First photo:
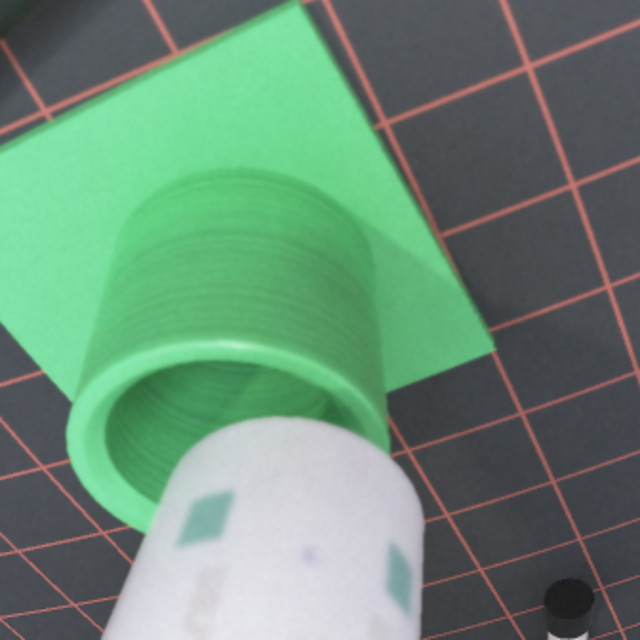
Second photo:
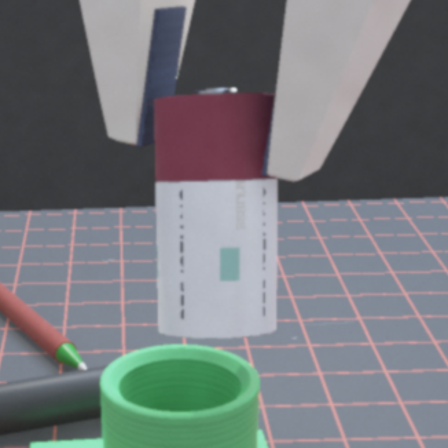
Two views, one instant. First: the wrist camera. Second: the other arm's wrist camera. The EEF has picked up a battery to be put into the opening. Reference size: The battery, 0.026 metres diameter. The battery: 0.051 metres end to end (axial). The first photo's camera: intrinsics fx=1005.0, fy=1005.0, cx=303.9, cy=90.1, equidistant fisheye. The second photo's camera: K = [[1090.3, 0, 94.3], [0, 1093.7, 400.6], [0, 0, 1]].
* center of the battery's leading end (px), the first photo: (292, 523)
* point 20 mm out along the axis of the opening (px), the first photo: (214, 612)

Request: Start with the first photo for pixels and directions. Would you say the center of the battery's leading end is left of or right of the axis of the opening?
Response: right

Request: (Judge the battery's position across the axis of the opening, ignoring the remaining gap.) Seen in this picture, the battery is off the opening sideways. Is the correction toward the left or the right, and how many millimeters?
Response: Toward the left, 7.2 mm
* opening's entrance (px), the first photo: (227, 462)

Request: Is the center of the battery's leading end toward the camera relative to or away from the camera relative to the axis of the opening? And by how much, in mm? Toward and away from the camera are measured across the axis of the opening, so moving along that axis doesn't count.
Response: toward, 4.1 mm

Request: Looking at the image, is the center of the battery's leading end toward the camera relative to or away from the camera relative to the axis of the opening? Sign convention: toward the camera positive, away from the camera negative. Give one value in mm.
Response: 4.1
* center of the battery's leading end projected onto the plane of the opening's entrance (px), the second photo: (216, 376)
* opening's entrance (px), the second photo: (179, 378)

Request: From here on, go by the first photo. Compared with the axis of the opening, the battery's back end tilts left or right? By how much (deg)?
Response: left, 7 degrees

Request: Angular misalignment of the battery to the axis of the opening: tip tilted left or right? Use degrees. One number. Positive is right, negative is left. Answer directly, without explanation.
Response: 7
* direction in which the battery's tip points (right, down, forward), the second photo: [0.03, 0.98, 0.21]
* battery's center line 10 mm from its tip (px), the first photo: (278, 587)
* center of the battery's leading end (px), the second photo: (216, 330)
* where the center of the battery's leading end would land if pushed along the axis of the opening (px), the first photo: (294, 441)

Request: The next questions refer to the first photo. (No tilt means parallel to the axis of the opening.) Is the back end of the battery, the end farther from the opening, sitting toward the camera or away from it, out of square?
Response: Toward the camera

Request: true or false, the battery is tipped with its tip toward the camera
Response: false
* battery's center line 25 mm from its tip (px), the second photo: (216, 216)

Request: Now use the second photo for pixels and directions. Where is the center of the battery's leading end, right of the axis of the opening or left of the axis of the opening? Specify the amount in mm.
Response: right, 8.3 mm

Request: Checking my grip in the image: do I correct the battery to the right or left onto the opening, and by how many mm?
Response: Left, 8.3 mm
